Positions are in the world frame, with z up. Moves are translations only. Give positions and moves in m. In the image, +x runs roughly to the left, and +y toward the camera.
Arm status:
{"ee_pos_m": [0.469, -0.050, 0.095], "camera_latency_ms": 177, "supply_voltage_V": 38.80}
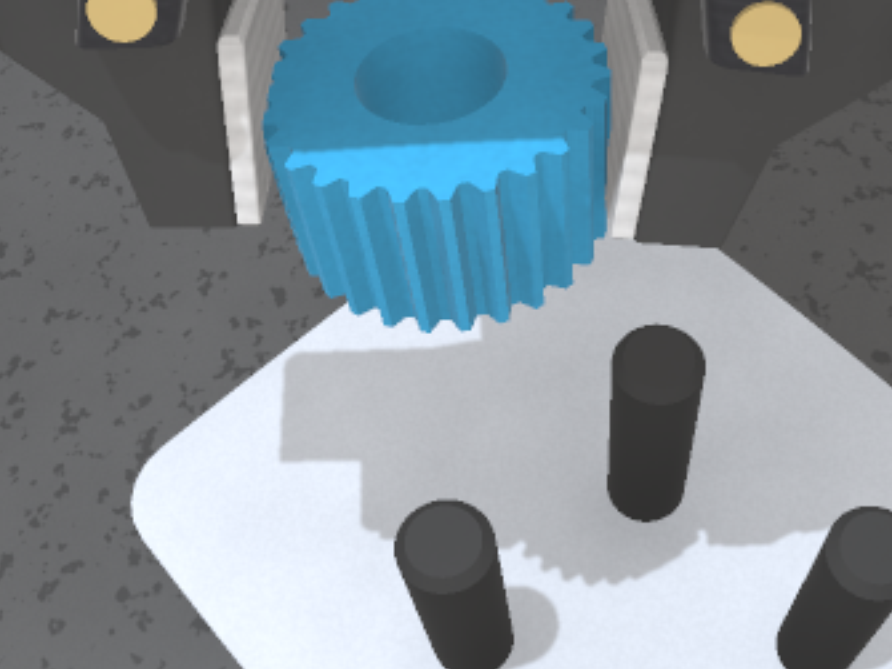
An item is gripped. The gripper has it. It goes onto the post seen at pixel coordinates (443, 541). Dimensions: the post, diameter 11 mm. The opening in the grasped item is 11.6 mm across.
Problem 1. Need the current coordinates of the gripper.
[0.469, -0.050, 0.095]
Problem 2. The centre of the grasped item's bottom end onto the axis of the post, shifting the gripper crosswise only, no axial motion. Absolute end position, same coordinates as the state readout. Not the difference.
[0.475, -0.034, 0.095]
